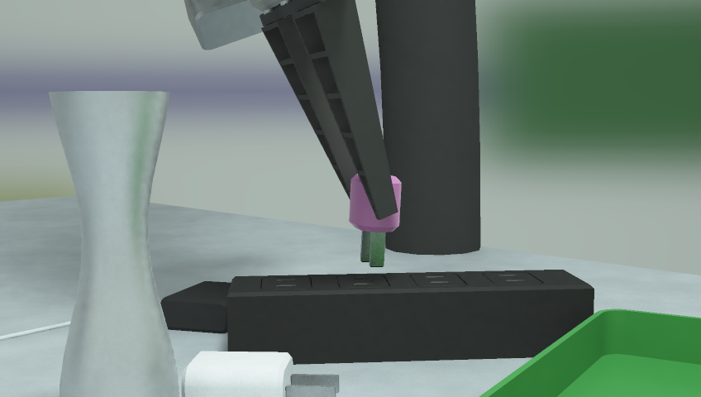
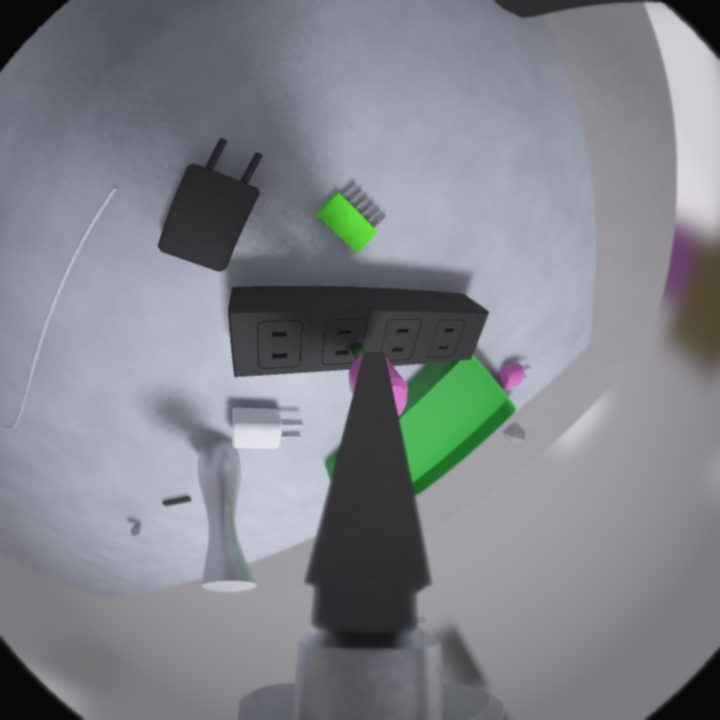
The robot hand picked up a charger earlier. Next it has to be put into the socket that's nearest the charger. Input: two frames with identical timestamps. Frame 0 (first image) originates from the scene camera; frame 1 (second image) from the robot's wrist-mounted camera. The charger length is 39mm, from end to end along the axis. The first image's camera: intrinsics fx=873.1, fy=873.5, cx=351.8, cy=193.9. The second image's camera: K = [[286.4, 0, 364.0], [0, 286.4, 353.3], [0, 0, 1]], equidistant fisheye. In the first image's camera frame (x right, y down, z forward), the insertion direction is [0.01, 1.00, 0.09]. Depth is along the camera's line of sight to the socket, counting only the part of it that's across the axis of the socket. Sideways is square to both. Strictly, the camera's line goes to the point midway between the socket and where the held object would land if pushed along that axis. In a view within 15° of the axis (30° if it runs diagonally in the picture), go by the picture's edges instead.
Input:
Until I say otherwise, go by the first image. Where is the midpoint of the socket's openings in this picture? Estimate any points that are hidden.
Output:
(362, 281)

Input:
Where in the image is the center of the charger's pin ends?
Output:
(371, 264)

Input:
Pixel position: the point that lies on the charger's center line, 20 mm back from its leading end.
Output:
(374, 219)

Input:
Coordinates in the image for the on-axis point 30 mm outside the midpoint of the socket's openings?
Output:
(362, 214)

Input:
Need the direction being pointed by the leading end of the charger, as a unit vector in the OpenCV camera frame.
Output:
[-0.05, 1.00, 0.09]

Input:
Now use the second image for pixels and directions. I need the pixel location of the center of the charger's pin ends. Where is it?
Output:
(354, 354)

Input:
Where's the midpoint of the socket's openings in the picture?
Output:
(343, 342)

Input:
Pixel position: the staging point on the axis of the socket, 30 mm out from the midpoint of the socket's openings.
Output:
(362, 377)

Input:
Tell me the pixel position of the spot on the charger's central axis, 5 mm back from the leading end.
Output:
(358, 360)

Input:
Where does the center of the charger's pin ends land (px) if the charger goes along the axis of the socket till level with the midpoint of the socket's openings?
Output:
(350, 346)

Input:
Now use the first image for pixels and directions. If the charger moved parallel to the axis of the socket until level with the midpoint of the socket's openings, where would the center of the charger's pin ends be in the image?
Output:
(371, 282)

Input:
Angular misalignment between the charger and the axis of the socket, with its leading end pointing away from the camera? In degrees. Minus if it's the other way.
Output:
-1

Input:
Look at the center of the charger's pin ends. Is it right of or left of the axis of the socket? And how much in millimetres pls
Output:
Right, 4 mm

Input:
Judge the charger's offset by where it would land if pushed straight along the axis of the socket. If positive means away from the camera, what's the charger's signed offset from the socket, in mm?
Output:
-2 mm

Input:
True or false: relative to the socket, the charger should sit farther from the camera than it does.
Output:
True

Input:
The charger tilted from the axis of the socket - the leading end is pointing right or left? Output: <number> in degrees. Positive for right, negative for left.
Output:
-3

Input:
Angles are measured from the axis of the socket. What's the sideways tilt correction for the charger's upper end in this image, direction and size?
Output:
Left, 3°

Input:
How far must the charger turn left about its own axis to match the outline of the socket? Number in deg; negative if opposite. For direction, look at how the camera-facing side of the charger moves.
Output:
13
